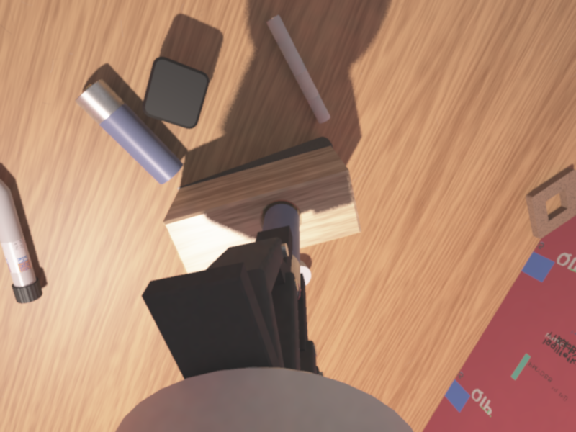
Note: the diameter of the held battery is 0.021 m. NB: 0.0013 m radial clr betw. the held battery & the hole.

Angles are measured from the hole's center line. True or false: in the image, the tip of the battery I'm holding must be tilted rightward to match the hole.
False

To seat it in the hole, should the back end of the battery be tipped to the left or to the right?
right

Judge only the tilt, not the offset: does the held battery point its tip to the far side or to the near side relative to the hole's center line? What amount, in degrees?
0.1° to the near side
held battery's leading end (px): [282, 219]
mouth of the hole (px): [280, 219]
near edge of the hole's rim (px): [278, 201]
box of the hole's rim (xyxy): [261, 201, 300, 236]
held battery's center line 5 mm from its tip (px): [281, 223]
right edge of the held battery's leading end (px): [299, 217]
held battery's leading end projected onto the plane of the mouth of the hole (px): [281, 218]
